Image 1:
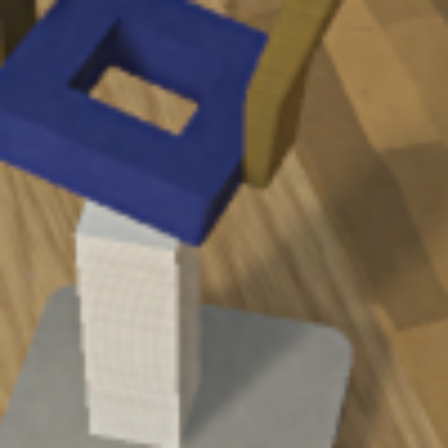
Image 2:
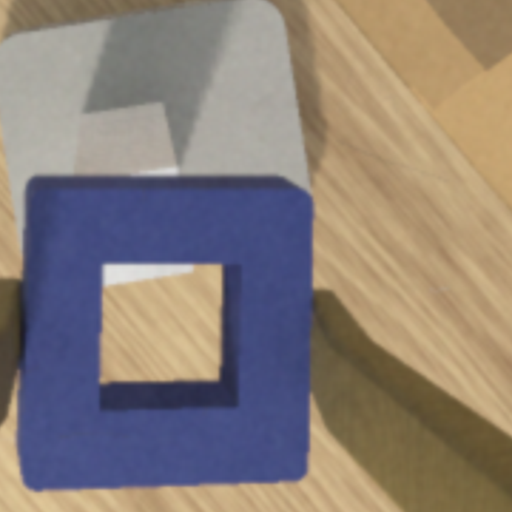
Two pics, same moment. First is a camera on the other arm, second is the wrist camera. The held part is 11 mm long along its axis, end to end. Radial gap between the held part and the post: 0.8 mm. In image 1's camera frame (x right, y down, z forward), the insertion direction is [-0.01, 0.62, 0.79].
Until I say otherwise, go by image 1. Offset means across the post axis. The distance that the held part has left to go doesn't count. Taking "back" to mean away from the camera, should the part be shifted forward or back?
back

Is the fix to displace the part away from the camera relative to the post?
Yes

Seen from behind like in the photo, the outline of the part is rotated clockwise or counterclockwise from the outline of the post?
clockwise

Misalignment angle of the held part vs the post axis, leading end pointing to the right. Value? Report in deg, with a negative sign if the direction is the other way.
-9

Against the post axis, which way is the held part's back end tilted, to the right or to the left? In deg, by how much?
9 deg right
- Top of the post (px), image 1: (137, 205)
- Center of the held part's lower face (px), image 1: (138, 123)
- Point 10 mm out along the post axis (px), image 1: (136, 165)
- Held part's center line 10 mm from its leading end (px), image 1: (147, 78)
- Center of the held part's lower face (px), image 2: (156, 312)
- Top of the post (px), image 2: (132, 227)
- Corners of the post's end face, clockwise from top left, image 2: (72, 183), (177, 166), (193, 271), (88, 288)
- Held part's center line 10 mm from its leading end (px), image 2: (169, 334)
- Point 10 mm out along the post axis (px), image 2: (133, 245)
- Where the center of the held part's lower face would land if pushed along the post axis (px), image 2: (150, 257)
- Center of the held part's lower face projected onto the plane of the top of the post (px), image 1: (142, 230)

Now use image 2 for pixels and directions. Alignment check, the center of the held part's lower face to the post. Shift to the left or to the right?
Left

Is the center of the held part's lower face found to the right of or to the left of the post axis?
Right
